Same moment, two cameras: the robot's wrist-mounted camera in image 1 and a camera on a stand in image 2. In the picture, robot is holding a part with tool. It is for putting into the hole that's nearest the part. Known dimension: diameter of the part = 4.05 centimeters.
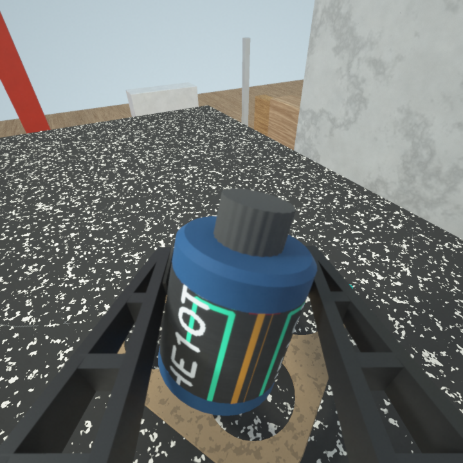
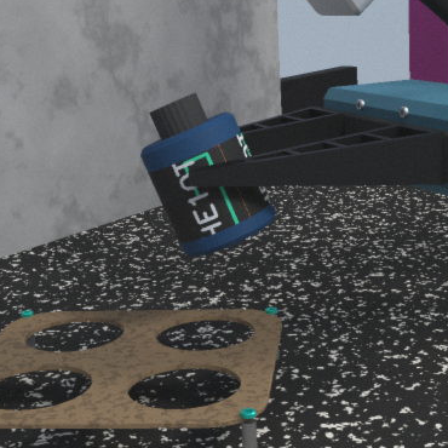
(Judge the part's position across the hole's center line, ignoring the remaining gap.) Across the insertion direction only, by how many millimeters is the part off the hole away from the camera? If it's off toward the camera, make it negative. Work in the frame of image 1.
-8.4 mm
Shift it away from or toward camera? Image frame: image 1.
Away
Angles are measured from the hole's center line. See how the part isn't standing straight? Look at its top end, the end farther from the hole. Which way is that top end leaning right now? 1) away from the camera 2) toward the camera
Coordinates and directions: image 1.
1
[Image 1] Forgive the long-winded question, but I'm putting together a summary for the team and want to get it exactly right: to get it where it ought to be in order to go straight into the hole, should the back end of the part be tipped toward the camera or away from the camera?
Toward
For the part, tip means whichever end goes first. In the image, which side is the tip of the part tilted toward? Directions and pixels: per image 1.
Left
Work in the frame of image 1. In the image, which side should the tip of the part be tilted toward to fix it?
Right
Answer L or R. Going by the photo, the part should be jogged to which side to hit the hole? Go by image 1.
R
